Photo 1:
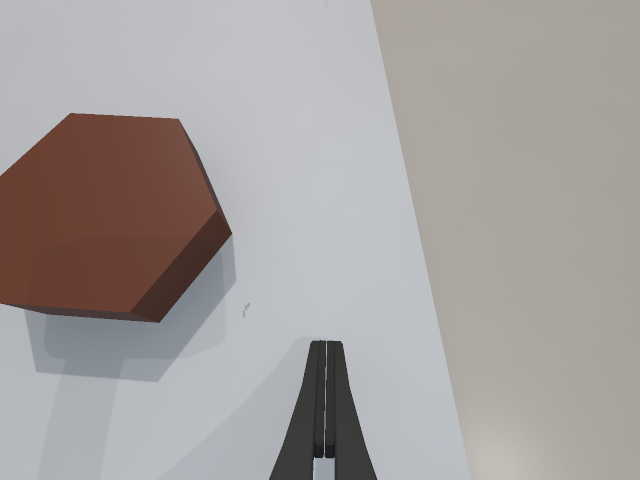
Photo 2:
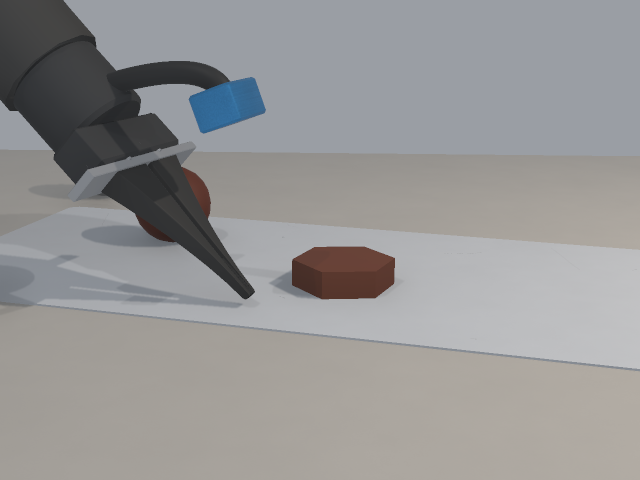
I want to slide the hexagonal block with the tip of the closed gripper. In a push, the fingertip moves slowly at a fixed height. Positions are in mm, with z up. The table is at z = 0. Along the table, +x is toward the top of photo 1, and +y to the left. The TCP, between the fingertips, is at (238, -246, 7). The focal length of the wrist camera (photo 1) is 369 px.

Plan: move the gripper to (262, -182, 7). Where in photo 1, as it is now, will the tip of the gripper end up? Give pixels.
(110, 261)

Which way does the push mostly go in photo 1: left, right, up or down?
left

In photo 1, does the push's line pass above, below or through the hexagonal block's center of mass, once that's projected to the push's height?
Below it

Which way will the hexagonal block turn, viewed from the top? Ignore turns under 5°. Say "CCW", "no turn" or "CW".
CW
